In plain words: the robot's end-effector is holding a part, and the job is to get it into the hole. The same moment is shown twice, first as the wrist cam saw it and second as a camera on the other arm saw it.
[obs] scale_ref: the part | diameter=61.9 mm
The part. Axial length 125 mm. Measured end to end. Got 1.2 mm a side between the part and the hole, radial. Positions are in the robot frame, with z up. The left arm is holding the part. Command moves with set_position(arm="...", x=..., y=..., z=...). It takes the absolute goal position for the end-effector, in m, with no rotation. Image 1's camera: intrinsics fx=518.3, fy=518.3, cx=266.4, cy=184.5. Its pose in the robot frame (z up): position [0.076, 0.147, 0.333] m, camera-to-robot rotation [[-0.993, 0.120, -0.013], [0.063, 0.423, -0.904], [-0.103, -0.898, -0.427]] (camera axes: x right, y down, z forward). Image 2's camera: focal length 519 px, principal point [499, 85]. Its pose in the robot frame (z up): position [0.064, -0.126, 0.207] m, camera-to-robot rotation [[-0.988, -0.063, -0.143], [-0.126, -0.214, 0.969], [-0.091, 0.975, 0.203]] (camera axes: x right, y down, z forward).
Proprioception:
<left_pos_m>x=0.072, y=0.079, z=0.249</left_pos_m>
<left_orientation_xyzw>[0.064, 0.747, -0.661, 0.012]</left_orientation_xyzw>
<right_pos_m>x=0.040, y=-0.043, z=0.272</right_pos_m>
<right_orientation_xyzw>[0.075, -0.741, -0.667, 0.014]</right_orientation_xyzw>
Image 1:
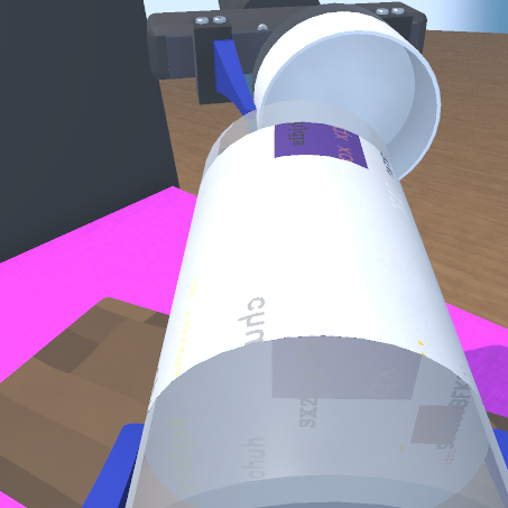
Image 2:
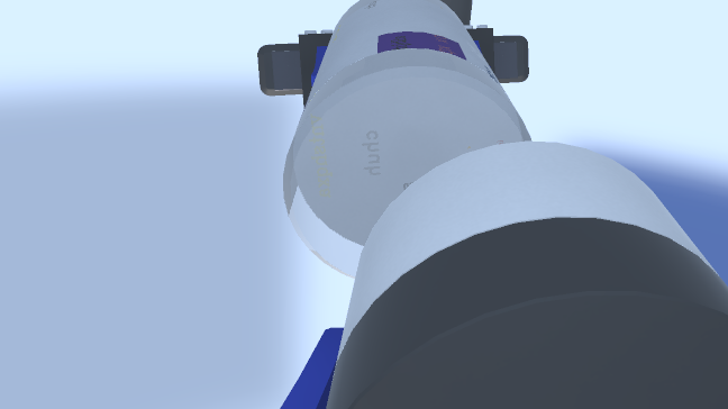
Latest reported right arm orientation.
[0.075, -0.741, -0.667, 0.014]
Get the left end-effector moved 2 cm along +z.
set_position(arm="left", x=0.072, y=0.079, z=0.269)
